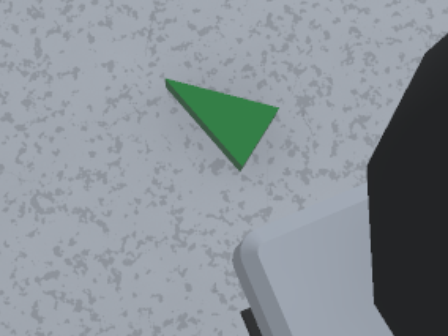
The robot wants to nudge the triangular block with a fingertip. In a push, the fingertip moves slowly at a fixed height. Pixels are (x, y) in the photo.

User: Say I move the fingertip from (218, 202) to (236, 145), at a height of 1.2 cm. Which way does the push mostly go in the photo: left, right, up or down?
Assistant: up

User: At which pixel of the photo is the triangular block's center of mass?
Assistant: (227, 121)

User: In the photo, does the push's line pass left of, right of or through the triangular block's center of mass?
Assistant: Right of it

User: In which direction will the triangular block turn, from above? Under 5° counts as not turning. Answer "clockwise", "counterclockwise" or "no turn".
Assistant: counterclockwise
